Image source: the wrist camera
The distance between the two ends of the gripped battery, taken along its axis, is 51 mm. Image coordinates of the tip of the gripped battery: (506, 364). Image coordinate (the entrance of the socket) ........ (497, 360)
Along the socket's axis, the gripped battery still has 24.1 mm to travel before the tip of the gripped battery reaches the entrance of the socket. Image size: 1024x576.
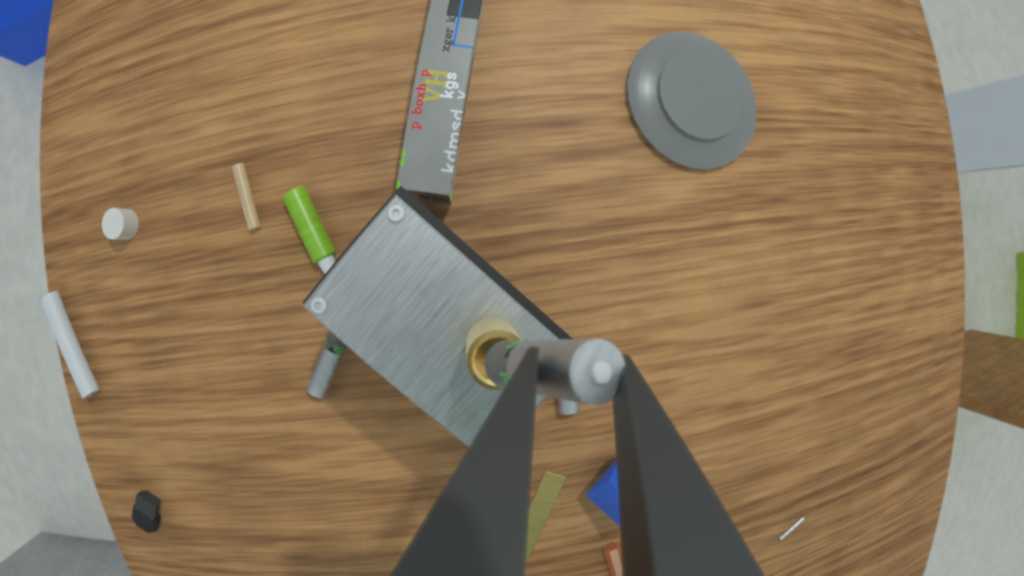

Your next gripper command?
Tilt the gripped battery's back end 18° to the left and 10° toward the bottom of the picture, pivoting on its tip. Move the gripped battery 1 mm to the left and 4 mm toward the bottom of the picture. Then guide it straight in.
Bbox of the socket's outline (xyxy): [475, 338, 520, 382]
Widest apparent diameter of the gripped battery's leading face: 47 px
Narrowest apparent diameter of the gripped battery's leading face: 43 px
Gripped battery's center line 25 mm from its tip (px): (544, 367)
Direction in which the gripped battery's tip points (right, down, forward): [-0.40, 0.09, 0.91]
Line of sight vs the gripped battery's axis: 23°
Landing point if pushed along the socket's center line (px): (500, 348)
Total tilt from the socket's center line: 21°
